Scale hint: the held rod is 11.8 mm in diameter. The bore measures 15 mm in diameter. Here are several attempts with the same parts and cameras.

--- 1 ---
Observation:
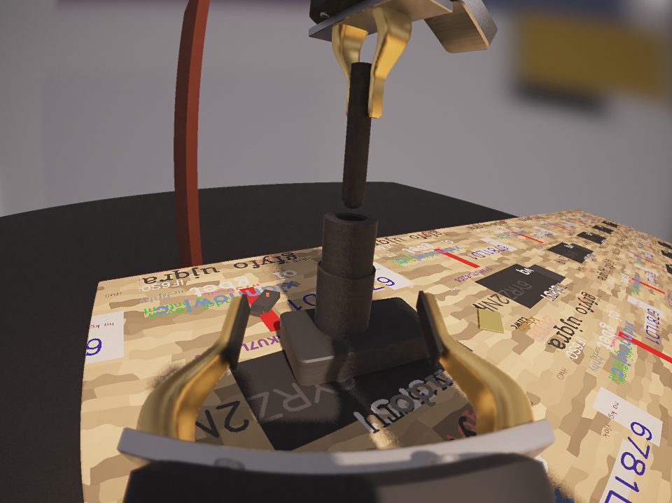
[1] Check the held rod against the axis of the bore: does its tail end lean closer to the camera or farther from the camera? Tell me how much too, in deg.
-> 0.2° farther
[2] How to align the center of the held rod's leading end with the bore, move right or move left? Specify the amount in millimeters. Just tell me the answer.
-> 0.0 mm
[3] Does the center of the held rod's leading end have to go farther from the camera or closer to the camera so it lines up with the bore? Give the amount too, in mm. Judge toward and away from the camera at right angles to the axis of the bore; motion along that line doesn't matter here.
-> 0.2 mm farther
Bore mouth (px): (351, 216)

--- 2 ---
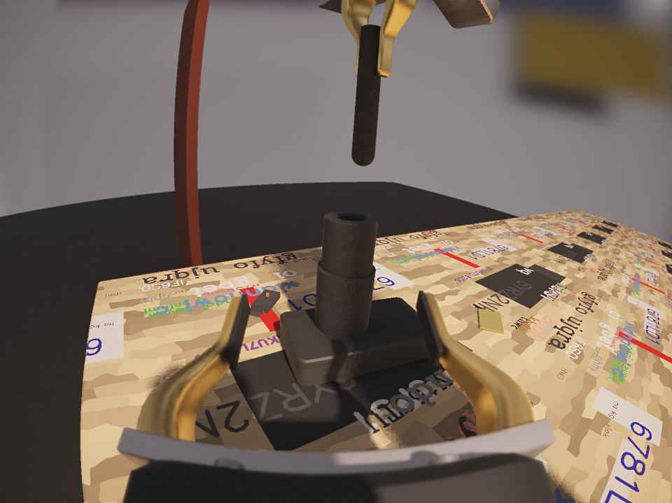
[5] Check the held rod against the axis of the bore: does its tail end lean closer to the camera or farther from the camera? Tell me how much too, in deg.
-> 0.8° farther
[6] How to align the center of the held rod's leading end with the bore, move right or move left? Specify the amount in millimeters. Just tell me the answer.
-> 3.3 mm left
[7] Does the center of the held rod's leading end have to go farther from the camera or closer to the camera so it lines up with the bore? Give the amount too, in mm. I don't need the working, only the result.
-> 2.6 mm closer
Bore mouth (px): (351, 216)

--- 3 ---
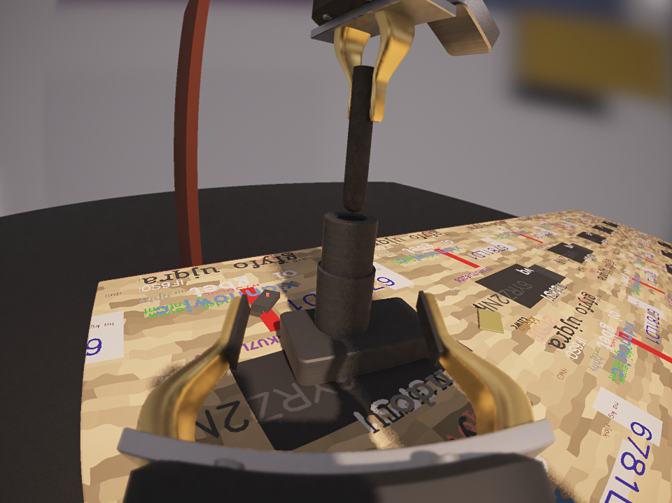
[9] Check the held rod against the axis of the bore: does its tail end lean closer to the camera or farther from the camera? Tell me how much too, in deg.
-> 0.1° farther
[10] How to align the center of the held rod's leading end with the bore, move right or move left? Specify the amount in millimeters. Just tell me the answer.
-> 0.6 mm left
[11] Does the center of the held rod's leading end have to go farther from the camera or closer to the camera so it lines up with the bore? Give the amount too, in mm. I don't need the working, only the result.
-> 0.3 mm farther
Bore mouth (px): (351, 216)

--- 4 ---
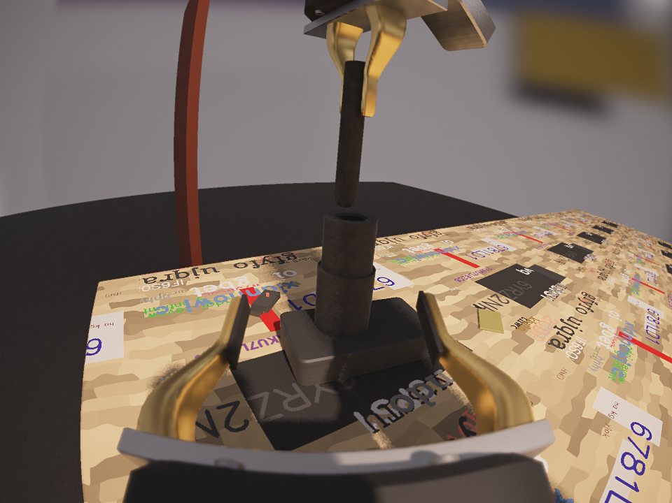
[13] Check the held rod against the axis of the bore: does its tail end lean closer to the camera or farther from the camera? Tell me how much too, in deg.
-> 0.7° closer
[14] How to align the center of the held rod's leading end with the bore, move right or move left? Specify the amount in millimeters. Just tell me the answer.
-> 3.7 mm right
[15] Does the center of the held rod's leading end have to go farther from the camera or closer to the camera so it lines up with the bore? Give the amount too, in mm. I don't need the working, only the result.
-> 0.2 mm farther
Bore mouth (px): (351, 216)

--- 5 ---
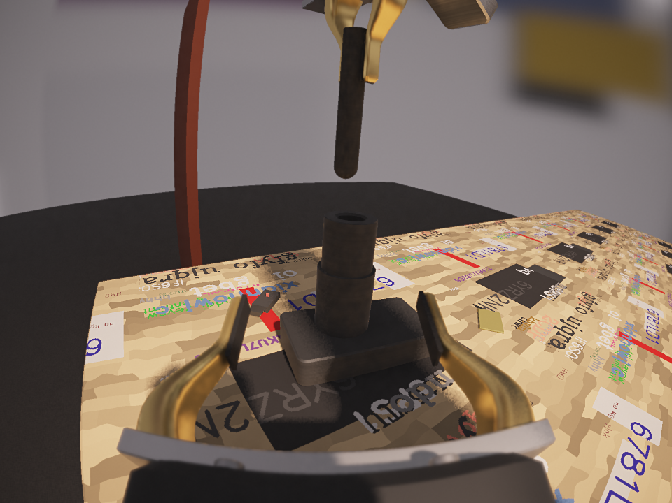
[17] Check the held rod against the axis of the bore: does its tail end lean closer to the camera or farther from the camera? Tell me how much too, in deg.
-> 6.4° closer
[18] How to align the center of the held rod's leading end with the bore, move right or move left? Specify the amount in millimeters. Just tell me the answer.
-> 4.8 mm right
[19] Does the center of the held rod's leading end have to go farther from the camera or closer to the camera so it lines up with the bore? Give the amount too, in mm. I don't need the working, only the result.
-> 2.9 mm farther
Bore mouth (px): (351, 216)

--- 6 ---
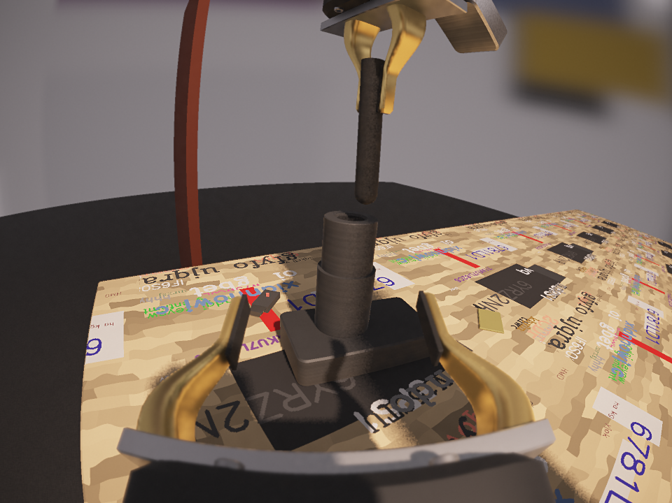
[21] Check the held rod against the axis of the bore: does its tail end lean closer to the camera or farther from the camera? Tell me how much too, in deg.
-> 0.3° farther
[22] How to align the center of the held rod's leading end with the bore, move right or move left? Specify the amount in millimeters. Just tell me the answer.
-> 6.5 mm left
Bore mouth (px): (351, 216)

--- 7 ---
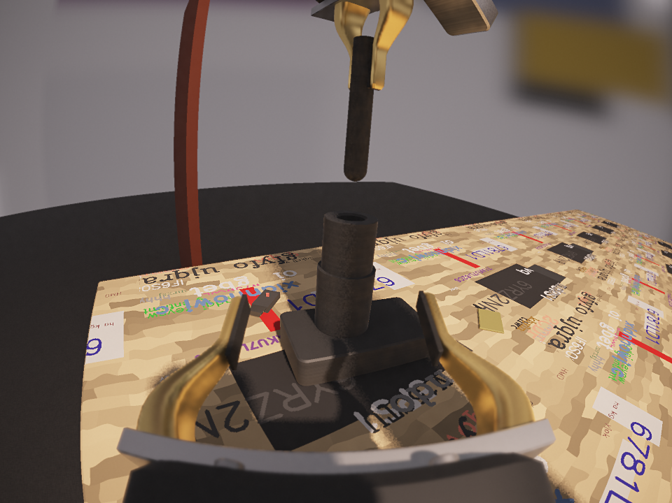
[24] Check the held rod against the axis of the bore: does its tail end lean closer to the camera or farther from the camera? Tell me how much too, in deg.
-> 0.0°
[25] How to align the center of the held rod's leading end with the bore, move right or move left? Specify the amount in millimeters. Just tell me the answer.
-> 0.0 mm
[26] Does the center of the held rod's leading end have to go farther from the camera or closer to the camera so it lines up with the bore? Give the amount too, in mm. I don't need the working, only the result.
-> 0.0 mm
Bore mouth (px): (351, 216)

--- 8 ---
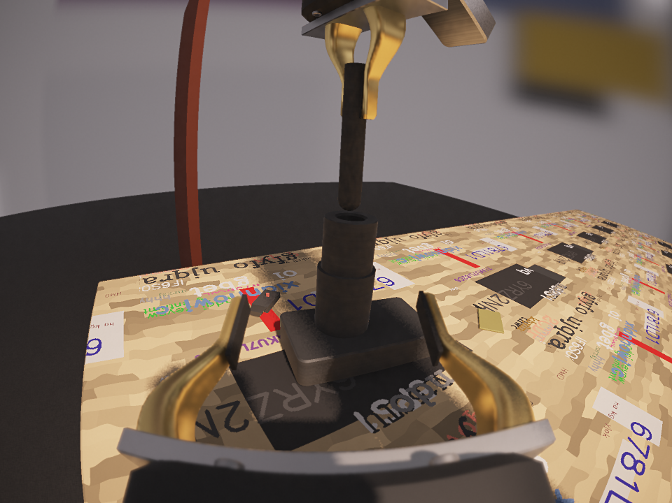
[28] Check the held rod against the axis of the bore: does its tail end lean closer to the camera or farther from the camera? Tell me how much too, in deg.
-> 2.2° closer
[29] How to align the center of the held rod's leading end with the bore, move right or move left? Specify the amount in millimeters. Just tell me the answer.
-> 1.5 mm right
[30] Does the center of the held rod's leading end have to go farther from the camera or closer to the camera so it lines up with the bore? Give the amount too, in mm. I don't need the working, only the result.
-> 0.5 mm farther
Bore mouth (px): (351, 216)
